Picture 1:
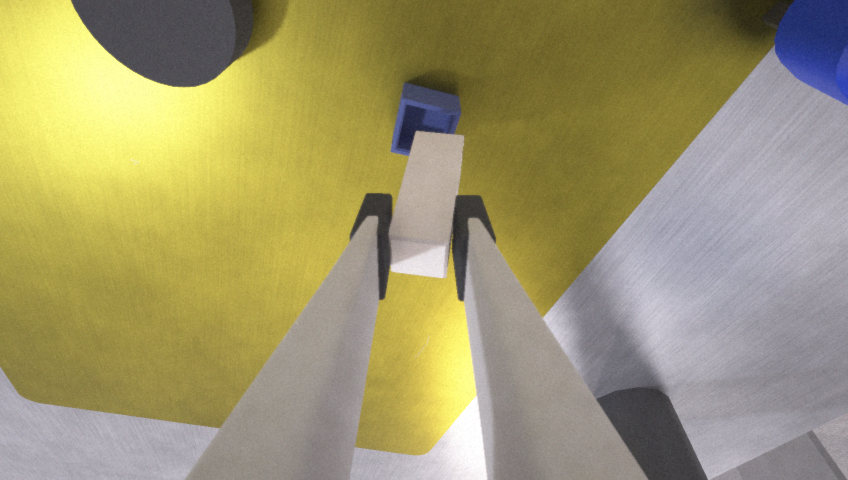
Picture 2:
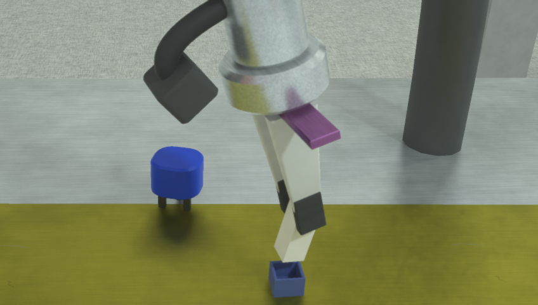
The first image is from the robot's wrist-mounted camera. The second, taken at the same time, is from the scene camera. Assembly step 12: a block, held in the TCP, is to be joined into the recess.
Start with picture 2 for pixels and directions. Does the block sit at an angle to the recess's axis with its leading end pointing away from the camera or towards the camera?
away

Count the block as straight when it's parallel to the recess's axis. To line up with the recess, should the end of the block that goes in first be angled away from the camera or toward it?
toward

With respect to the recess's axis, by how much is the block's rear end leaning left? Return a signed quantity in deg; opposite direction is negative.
-11

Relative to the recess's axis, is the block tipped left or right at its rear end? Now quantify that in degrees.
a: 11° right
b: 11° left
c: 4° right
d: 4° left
a

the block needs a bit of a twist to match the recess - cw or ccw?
cw

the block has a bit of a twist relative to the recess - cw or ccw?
ccw

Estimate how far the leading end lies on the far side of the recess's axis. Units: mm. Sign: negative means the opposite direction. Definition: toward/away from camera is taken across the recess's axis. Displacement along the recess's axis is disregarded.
6.2

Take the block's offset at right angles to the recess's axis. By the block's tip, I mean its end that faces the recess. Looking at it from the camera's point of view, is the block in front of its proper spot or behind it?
behind
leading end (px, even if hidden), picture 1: (439,151)
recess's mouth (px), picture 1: (424,133)
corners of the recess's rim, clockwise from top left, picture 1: (406,105), (454,116), (441,158), (396,148)
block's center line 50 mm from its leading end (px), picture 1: (418,255)
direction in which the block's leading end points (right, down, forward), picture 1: [0.15, -0.76, 0.64]
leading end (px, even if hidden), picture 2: (288,254)
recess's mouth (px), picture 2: (287,269)
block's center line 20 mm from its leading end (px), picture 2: (295,233)
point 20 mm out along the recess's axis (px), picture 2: (289,247)
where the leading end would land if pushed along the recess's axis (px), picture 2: (287,264)
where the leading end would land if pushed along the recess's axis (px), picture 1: (438,139)
